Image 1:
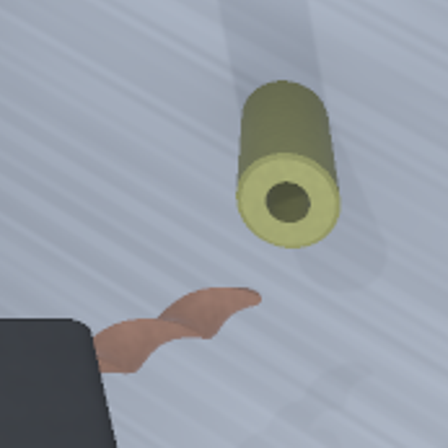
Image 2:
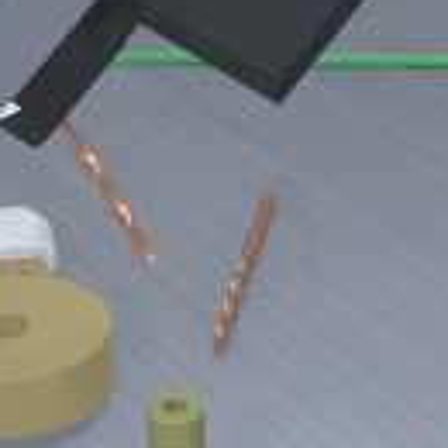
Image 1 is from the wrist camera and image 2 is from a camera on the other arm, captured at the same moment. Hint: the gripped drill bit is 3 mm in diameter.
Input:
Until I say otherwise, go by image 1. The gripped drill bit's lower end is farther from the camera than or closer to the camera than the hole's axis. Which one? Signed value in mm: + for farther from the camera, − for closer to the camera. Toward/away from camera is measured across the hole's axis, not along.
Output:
-0.1
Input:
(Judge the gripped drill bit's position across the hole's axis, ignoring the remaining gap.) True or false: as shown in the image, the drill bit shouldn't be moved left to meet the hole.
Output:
True
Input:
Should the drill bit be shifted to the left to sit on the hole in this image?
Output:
No
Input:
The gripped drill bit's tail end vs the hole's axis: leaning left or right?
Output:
left
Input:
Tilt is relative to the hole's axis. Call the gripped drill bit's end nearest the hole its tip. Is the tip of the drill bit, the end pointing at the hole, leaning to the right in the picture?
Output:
Yes
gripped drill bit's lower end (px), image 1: [242, 297]
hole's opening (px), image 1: [287, 202]
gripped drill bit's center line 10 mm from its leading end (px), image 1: [144, 339]
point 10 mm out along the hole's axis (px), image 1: [289, 245]
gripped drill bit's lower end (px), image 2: [150, 259]
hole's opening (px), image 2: [175, 405]
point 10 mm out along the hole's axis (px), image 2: [172, 341]
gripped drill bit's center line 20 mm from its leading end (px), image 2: [67, 127]
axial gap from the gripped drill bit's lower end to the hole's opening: 21.3 mm
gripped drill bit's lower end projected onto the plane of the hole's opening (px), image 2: [156, 399]
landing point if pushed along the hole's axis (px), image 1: [247, 197]
